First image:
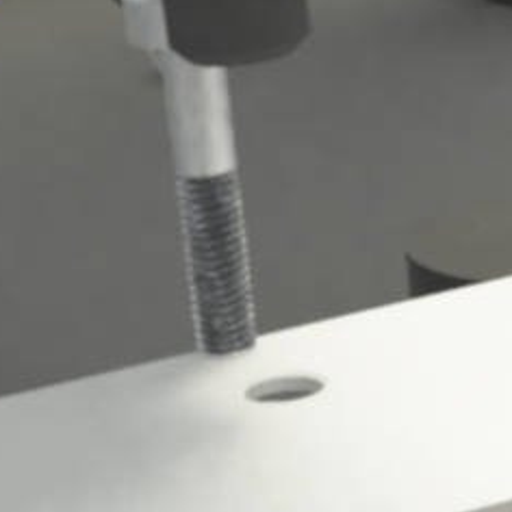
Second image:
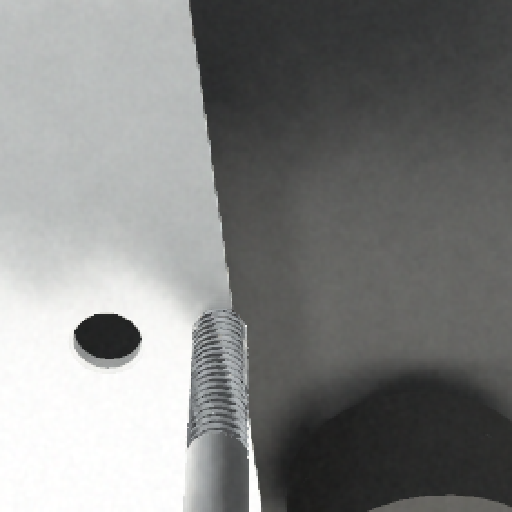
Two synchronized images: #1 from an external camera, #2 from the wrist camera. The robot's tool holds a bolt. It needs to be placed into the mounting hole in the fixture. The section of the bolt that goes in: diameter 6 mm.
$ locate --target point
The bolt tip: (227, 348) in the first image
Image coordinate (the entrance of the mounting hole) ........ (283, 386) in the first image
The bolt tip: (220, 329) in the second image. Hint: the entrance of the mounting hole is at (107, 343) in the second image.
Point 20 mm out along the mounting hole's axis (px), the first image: (259, 179)
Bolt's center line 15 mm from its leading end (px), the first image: (209, 201)
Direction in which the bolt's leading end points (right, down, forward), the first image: [0.06, 0.91, 0.41]
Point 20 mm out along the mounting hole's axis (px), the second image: (88, 485)
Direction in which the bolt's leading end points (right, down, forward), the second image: [0.02, -0.40, 0.92]
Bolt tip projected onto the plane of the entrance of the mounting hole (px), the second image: (220, 327)
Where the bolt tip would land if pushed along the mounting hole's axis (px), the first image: (227, 350)
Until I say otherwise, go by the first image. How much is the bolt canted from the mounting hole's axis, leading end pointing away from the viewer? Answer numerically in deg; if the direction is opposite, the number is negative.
1
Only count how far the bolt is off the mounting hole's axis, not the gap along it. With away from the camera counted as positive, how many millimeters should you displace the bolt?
-11.6 mm
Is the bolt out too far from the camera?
Yes
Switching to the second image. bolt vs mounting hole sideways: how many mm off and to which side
12.2 mm, right
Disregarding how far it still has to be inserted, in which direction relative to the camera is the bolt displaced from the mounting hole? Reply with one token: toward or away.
toward
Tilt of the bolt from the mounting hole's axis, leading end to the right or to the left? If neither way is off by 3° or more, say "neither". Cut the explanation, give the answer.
neither
